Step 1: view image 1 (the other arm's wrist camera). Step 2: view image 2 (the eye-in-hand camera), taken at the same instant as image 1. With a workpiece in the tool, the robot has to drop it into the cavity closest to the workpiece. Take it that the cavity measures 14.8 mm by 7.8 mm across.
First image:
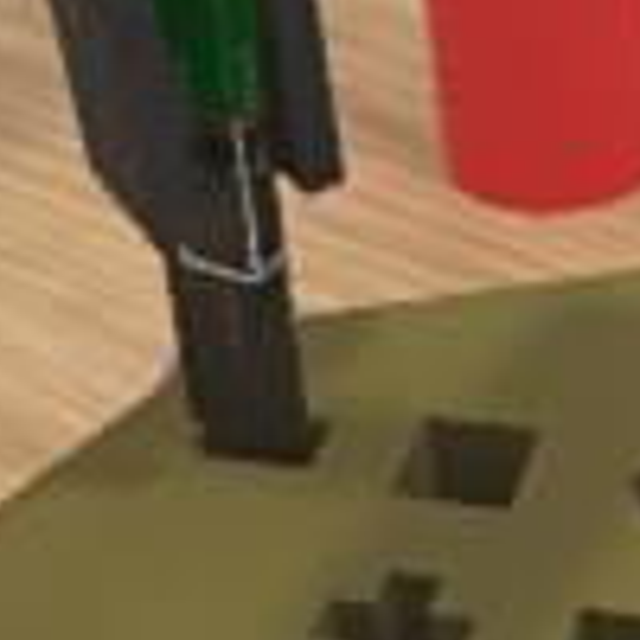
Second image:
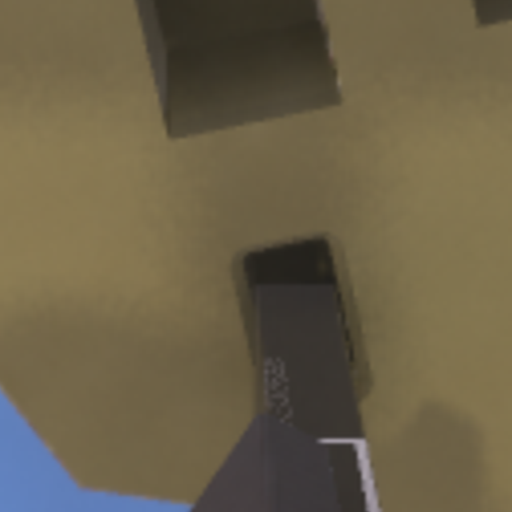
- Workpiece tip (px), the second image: (294, 358)
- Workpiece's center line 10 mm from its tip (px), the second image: (302, 417)

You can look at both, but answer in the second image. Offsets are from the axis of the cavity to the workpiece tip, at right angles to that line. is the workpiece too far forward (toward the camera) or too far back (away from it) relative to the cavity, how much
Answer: too far back, 2.1 mm
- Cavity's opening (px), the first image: (261, 436)

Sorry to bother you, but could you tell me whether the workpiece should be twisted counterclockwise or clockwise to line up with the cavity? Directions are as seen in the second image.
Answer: Counterclockwise

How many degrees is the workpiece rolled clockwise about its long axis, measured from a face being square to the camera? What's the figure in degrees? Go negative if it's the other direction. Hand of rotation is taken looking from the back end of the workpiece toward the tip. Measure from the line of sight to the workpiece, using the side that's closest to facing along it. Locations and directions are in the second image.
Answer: 8
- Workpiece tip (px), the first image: (248, 418)
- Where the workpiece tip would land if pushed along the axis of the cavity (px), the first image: (250, 428)
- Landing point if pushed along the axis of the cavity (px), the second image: (292, 349)
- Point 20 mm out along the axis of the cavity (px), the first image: (235, 309)
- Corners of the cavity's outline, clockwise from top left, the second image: (241, 259), (329, 241), (361, 390), (275, 407)
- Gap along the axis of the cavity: 1.7 mm

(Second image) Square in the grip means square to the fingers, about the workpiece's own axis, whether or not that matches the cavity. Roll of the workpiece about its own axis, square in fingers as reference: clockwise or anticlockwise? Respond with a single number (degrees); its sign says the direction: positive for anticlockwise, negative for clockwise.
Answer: 32
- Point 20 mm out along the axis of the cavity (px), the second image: (324, 456)
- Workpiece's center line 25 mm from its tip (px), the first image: (224, 258)
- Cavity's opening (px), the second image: (302, 325)

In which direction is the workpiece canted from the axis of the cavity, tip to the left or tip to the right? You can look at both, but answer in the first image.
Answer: Left

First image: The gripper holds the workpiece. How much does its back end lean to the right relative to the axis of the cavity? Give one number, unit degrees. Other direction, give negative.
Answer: 3
